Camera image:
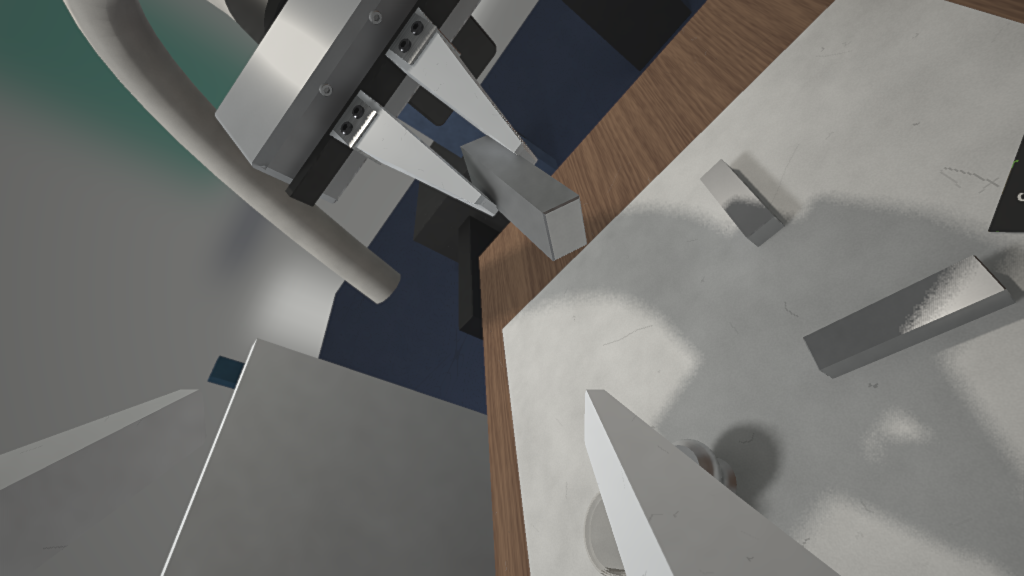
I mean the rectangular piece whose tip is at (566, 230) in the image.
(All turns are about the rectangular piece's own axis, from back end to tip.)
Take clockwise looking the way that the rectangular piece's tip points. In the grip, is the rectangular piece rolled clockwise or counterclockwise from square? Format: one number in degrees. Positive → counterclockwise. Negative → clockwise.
31.6
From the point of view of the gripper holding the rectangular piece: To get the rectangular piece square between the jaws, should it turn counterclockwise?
No
